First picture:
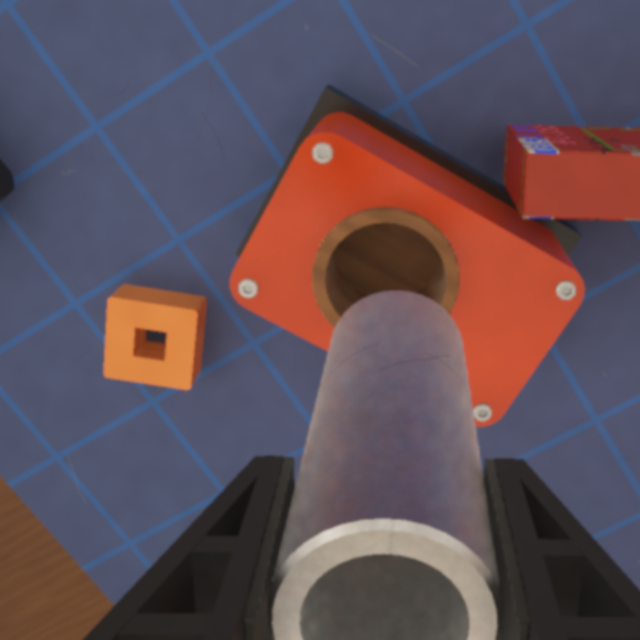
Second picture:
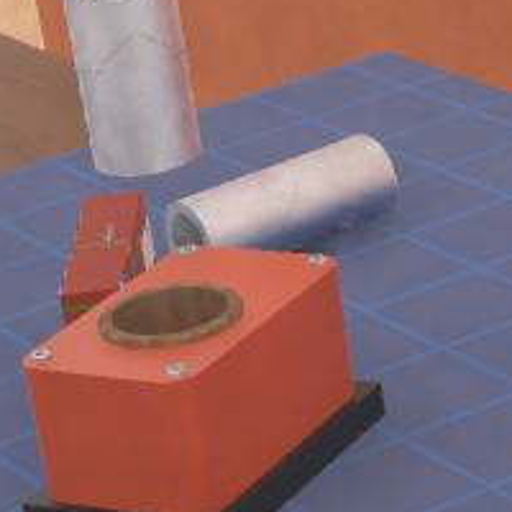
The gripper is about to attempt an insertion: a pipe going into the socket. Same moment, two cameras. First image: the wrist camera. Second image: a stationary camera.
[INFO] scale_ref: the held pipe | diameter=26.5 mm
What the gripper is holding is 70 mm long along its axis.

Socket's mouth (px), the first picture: (385, 281)
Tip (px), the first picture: (396, 353)
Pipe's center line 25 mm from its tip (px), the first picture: (393, 417)
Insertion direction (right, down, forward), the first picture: [0.01, -0.30, 0.95]
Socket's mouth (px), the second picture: (169, 310)
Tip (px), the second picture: (148, 156)
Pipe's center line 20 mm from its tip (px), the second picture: (134, 77)
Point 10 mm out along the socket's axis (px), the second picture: (163, 273)
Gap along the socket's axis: 39 mm
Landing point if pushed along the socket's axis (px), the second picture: (174, 304)
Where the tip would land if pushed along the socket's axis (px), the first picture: (399, 285)

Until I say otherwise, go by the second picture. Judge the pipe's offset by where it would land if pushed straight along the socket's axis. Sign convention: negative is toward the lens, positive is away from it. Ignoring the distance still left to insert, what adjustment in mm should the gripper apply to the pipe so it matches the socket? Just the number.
-3

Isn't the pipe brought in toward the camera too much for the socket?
No

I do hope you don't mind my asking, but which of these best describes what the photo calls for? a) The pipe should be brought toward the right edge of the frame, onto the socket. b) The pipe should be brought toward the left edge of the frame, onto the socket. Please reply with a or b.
b

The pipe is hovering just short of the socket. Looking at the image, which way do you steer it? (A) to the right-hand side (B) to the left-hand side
B

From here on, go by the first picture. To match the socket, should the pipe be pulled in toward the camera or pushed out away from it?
Pulled in
